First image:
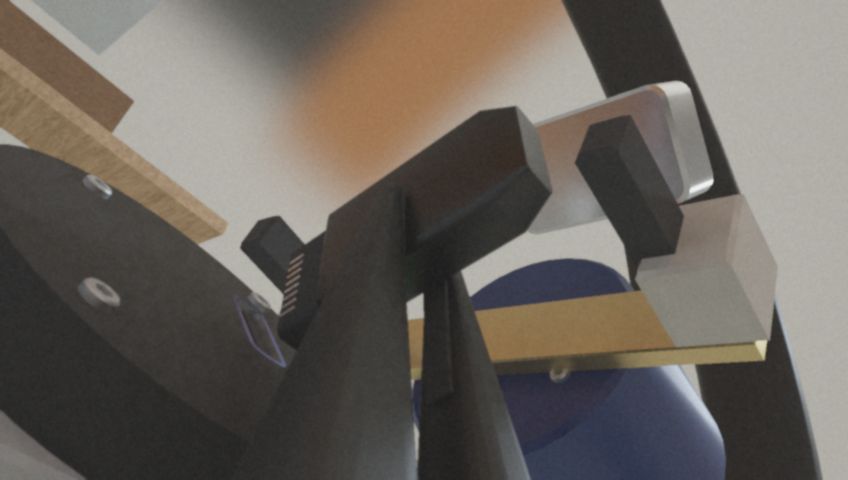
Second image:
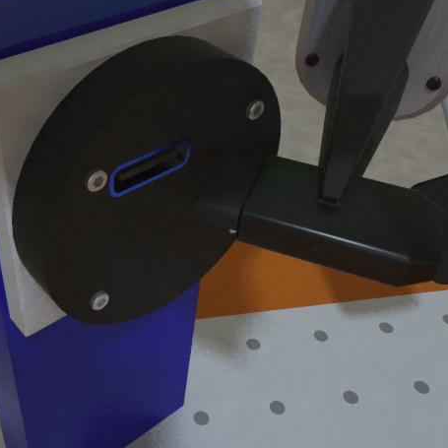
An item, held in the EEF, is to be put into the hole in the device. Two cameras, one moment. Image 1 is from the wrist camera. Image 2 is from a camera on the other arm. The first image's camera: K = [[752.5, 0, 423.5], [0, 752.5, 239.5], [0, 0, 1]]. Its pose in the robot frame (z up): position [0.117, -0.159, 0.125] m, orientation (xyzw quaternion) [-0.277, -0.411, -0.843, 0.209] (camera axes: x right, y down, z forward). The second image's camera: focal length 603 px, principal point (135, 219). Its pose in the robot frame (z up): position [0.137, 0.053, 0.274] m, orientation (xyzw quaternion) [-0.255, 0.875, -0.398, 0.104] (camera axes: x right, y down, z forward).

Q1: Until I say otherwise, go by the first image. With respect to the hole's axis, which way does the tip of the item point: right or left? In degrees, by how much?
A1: Left, 13°

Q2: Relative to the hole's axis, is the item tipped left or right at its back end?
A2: Right

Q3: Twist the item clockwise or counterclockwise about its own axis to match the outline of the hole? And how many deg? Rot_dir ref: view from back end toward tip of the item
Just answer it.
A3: 0°

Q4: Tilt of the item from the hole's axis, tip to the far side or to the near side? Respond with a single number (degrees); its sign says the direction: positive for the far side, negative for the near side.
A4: 26

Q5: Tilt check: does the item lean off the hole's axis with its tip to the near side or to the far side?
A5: Far side

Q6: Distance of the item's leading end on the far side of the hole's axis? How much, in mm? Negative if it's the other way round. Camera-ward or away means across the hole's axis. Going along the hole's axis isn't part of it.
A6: -9.1

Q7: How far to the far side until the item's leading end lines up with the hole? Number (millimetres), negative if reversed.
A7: 9.1
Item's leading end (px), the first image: (296, 300)
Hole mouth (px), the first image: (257, 329)
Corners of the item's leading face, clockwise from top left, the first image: (291, 249), (314, 268), (301, 356), (274, 336)
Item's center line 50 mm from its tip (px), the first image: (527, 151)
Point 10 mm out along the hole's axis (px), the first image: (292, 290)
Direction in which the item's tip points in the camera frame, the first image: [-0.78, 0.49, 0.40]
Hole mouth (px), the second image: (151, 166)
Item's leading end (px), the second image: (208, 183)
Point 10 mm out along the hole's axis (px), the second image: (179, 187)
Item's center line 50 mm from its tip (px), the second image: (431, 243)
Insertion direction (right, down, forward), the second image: [-0.61, -0.53, 0.58]
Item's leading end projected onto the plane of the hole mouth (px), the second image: (179, 162)
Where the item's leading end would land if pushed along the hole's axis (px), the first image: (256, 343)
